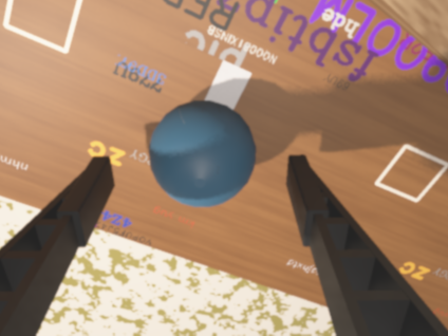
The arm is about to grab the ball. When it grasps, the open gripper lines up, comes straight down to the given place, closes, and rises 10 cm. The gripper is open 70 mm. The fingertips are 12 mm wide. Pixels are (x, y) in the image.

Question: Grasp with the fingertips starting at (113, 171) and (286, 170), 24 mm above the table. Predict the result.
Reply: It's held firmly, and lifts cleanly.
